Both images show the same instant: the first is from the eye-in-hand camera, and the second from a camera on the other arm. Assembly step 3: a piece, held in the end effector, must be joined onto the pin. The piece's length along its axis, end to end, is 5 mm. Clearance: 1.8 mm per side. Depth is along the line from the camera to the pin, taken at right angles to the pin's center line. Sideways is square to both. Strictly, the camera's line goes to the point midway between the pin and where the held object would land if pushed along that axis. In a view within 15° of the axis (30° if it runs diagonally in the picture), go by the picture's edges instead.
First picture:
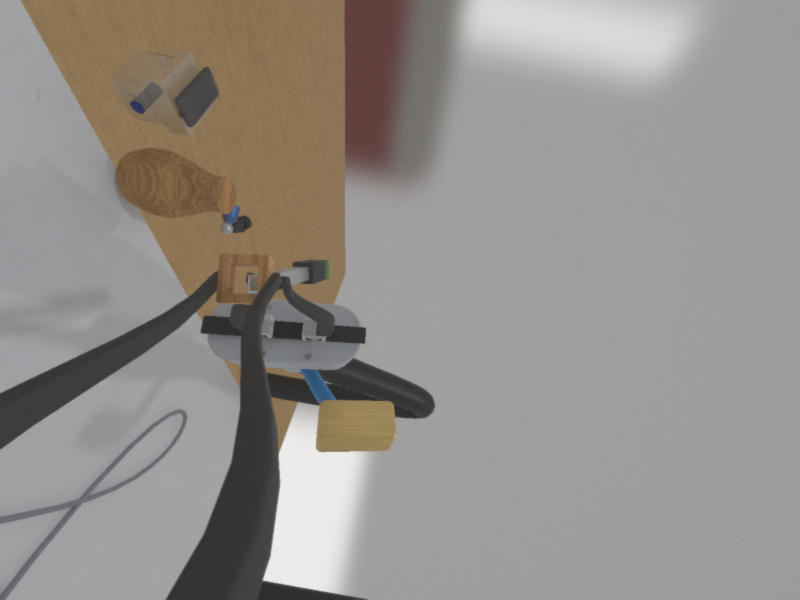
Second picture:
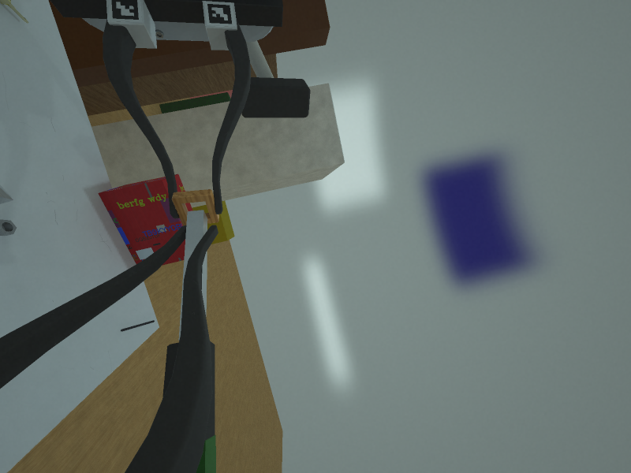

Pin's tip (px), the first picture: [256, 284]
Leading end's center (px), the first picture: [249, 280]
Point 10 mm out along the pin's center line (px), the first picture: [244, 287]
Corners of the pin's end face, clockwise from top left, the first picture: [249, 278], [262, 278], [262, 291], [250, 290]
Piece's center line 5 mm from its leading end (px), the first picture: [242, 278]
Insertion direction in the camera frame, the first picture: [-0.01, -0.16, 0.99]
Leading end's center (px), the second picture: [196, 211]
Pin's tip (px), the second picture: [197, 213]
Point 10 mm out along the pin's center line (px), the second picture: [198, 198]
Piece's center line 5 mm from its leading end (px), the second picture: [197, 205]
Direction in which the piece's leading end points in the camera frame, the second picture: [0.24, 0.68, -0.70]
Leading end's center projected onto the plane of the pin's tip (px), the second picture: [196, 216]
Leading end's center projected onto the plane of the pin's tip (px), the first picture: [252, 279]

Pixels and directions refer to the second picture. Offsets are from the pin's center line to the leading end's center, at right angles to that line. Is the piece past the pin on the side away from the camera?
Yes

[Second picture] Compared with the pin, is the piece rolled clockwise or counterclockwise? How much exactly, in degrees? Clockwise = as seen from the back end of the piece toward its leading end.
0°

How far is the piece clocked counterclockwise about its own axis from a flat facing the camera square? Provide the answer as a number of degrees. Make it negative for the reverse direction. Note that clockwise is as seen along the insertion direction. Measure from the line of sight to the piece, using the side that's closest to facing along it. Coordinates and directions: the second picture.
-22

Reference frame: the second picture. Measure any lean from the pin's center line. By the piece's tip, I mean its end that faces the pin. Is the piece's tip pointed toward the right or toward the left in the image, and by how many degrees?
Toward the left, 4°

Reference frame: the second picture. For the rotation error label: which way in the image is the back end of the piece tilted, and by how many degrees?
Right, 4°

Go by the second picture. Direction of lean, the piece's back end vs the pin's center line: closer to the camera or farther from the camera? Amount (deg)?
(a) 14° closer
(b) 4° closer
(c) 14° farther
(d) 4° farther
c

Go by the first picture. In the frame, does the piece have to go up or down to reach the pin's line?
It has to go down in the frame.

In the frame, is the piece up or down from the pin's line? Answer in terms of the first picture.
It's up from the line in the frame.
